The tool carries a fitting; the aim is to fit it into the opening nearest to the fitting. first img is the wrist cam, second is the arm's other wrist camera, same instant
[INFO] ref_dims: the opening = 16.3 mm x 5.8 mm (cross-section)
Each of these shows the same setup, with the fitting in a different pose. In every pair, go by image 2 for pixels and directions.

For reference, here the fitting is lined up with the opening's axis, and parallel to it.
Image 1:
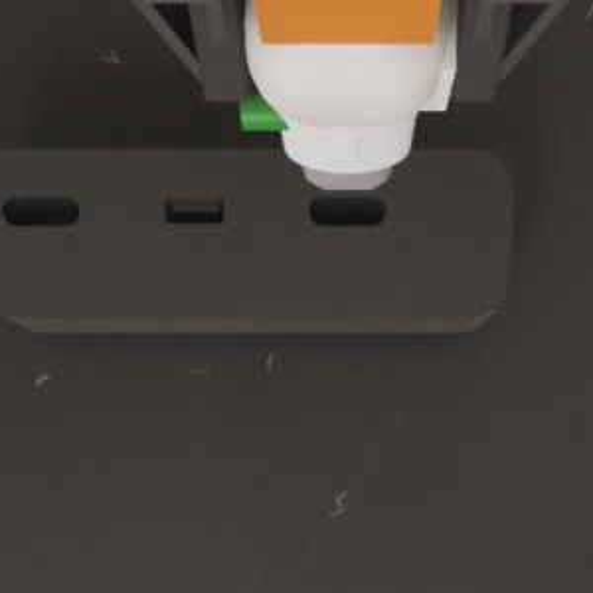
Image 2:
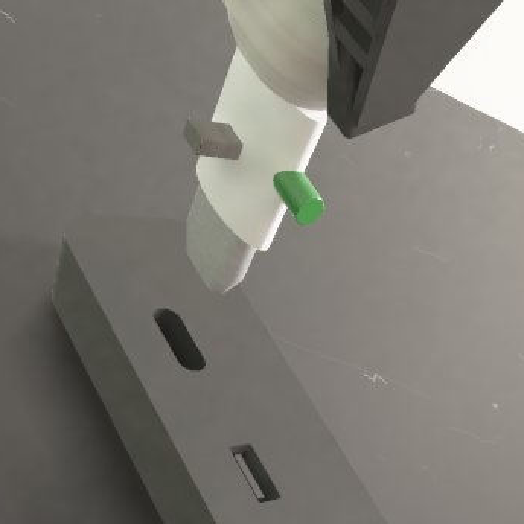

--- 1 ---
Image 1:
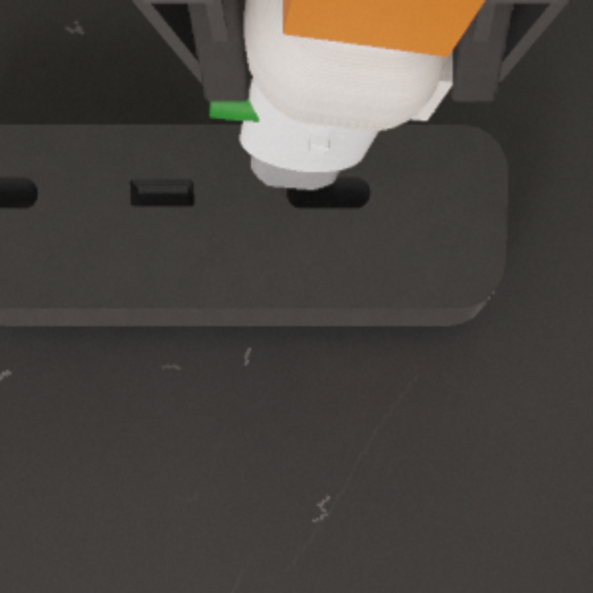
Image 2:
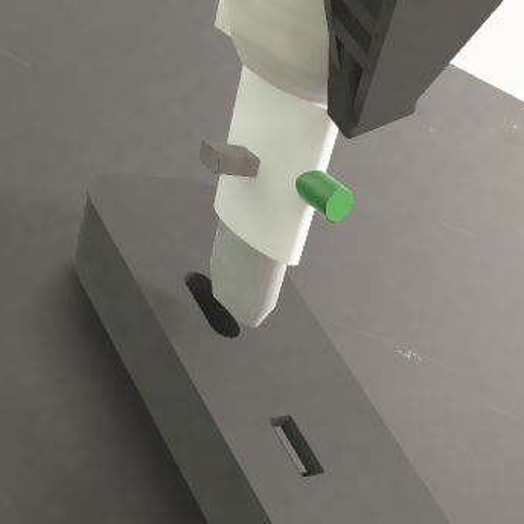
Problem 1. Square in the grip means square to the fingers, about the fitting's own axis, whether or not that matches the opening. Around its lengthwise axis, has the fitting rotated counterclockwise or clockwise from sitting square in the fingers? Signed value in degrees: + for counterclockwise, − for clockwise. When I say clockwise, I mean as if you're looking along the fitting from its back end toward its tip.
1
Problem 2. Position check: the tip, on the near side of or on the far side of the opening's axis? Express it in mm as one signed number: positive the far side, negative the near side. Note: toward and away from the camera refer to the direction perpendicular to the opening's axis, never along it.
-6

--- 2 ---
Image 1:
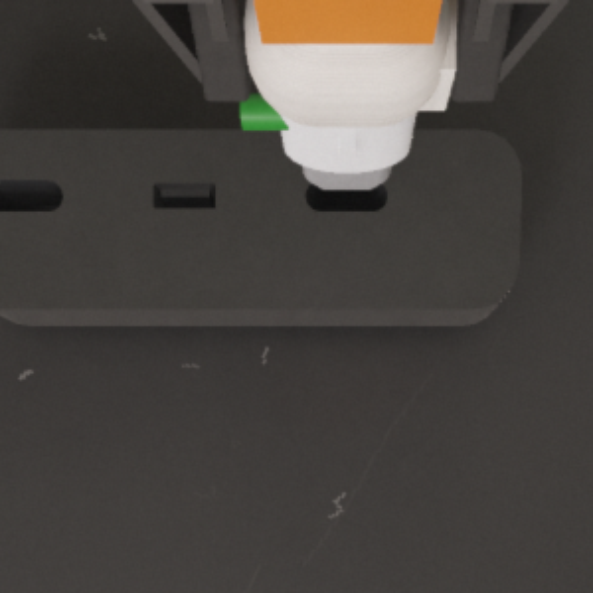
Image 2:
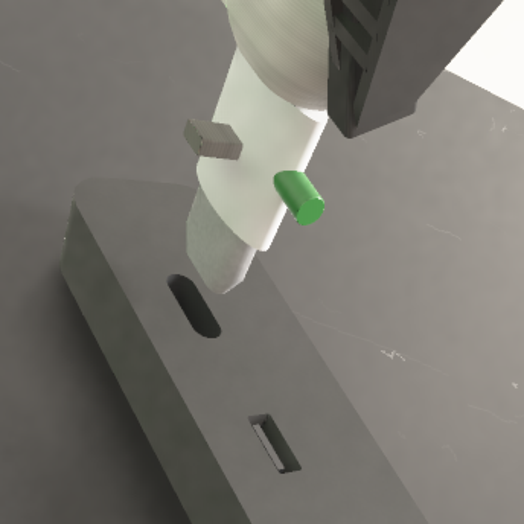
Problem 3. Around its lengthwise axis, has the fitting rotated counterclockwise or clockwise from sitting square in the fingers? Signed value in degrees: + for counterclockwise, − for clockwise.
0
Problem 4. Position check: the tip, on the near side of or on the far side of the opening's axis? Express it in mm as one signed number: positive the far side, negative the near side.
0
